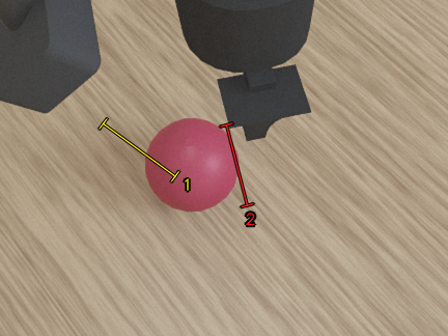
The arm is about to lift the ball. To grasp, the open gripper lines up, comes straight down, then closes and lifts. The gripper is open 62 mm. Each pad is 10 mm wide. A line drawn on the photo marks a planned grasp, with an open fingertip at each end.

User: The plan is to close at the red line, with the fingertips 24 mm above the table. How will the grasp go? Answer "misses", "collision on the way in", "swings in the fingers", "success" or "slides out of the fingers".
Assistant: slides out of the fingers
